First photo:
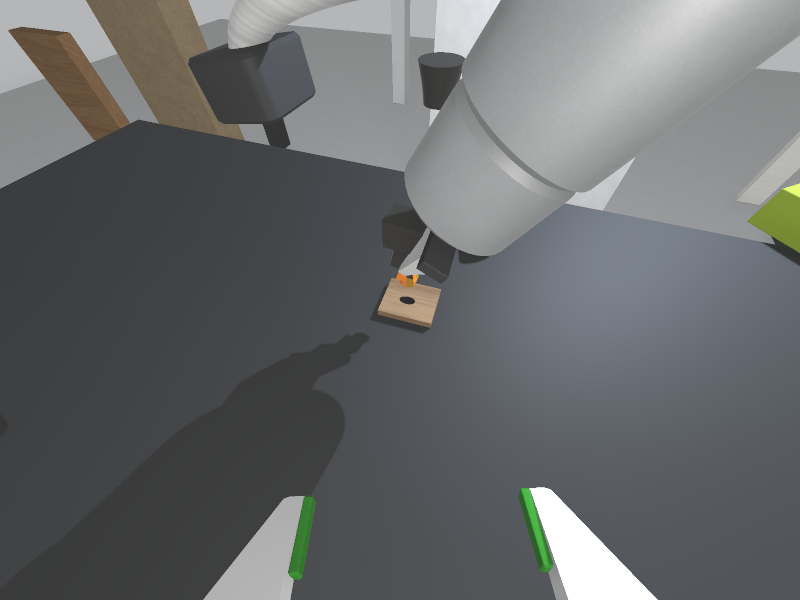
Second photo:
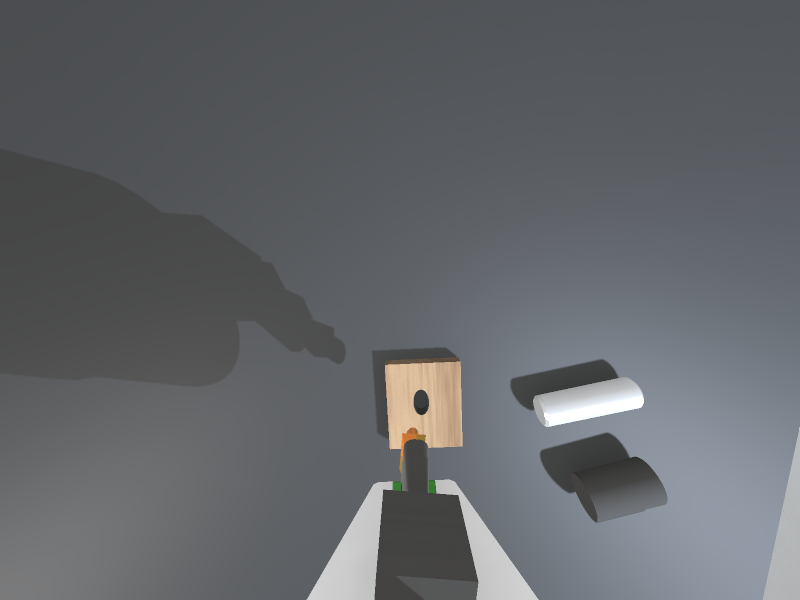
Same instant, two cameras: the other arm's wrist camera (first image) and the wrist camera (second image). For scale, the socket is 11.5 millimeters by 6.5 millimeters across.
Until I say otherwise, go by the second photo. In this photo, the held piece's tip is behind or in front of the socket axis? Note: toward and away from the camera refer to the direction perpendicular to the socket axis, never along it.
behind

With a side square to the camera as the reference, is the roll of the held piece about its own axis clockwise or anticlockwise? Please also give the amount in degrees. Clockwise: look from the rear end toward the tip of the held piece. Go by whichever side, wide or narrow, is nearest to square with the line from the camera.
clockwise, 7.0 deg

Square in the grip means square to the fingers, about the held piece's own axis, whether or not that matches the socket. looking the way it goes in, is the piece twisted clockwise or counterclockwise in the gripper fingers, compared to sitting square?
clockwise

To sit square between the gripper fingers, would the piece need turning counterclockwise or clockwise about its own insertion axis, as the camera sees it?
Counterclockwise

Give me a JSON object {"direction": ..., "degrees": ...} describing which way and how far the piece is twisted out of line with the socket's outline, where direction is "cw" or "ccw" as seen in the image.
{"direction": "cw", "degrees": 7.0}

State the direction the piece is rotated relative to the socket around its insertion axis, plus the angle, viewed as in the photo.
clockwise, 7.0°

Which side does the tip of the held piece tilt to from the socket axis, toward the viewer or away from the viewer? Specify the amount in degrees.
0.0 deg
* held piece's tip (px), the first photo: (407, 283)
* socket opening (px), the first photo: (407, 300)
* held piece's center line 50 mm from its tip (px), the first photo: (408, 224)
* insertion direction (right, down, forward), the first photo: [0.01, 0.60, 0.80]
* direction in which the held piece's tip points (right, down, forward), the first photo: [0.01, 0.60, 0.80]
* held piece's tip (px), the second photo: (412, 440)
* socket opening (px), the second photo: (421, 402)
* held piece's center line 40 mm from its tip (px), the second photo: (417, 552)
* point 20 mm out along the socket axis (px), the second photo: (424, 428)
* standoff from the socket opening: 25.0 mm
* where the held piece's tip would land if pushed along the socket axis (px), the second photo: (410, 405)
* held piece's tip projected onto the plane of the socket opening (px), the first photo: (406, 305)
